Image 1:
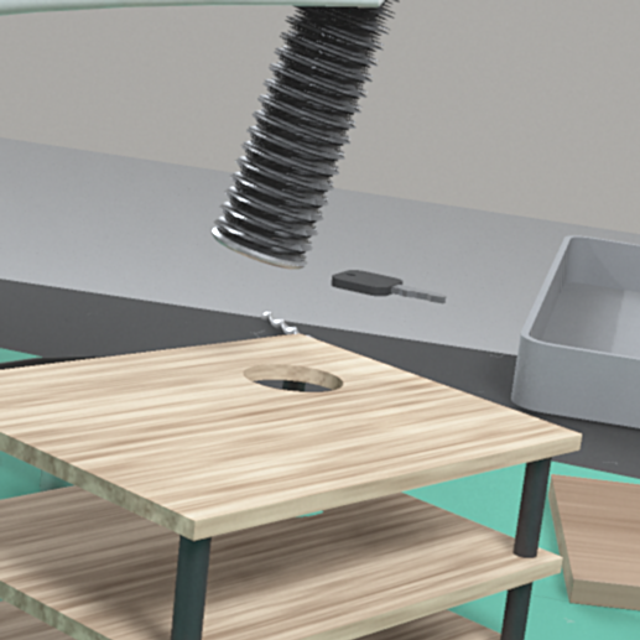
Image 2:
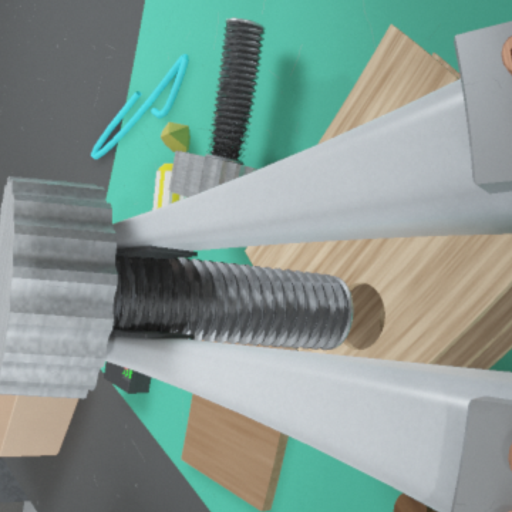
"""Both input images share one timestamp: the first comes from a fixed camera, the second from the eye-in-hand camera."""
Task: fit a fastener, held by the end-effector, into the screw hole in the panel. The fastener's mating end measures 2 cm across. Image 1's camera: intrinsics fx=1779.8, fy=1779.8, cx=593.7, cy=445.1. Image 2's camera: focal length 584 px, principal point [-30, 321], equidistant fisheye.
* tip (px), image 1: [257, 251]
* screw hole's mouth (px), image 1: [293, 378]
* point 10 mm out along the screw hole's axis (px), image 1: [298, 330]
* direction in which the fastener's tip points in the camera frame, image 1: [-0.37, 0.90, 0.23]
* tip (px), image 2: [332, 313]
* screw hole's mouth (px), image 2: [359, 316]
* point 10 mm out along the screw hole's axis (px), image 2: [339, 314]
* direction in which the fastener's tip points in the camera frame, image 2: [1.00, 0.07, 0.04]
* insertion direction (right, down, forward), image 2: [0.96, 0.04, 0.26]
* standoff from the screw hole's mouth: 25 mm
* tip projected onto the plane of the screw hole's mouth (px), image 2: [383, 317]
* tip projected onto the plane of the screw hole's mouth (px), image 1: [245, 373]
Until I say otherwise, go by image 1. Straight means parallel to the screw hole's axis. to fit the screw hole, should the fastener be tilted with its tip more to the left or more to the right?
right
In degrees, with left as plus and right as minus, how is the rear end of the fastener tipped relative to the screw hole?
-13°
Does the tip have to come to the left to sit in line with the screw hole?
no
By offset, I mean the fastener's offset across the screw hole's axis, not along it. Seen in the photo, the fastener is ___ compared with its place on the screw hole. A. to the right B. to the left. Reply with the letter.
B
